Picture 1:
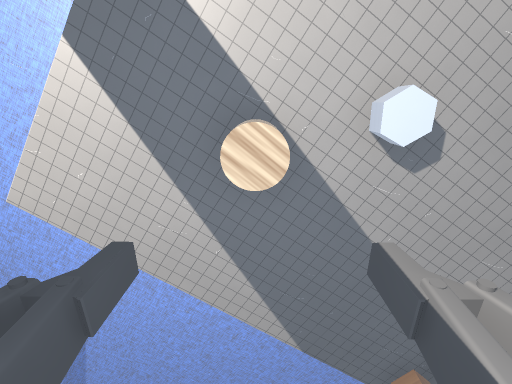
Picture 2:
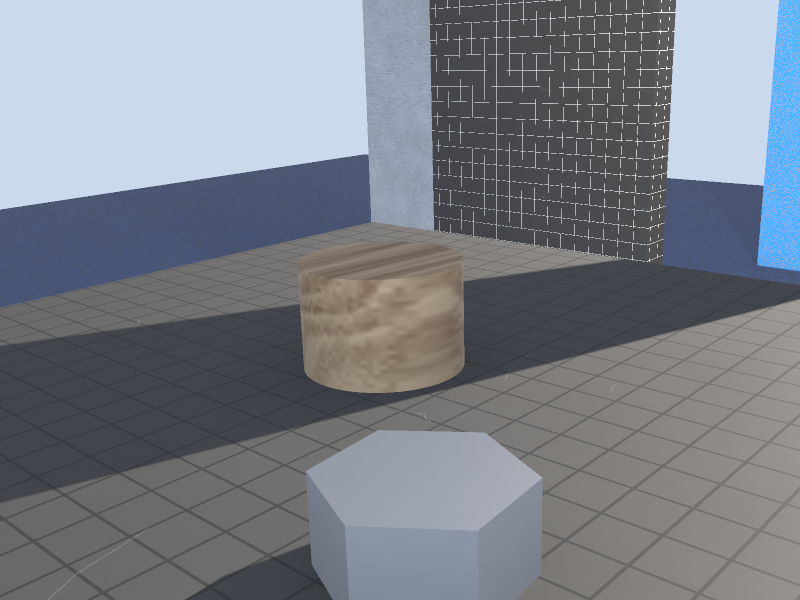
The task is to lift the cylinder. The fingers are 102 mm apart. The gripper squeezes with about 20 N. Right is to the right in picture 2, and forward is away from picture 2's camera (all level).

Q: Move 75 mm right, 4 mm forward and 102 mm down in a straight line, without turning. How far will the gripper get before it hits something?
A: All the way
